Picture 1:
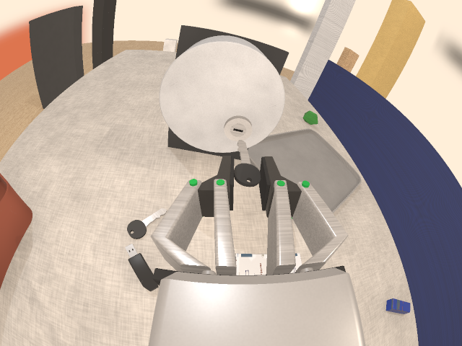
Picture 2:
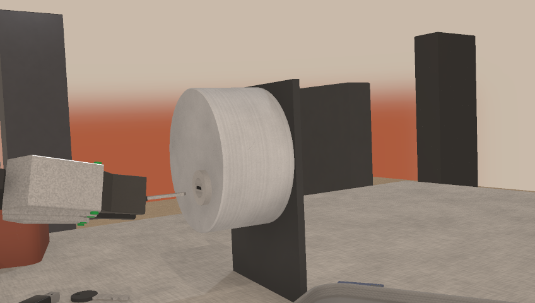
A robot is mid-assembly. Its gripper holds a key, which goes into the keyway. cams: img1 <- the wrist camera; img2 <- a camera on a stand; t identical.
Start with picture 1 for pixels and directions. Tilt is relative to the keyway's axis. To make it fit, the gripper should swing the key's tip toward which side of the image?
Right
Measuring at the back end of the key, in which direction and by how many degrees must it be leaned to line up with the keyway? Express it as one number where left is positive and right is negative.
+5°
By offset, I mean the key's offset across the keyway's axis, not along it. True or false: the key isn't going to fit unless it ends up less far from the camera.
True
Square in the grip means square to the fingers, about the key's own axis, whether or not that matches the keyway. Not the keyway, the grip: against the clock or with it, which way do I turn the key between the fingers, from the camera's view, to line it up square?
against
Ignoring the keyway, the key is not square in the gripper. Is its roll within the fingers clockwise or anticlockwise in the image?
Clockwise
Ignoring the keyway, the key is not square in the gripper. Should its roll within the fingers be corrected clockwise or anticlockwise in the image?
Anticlockwise
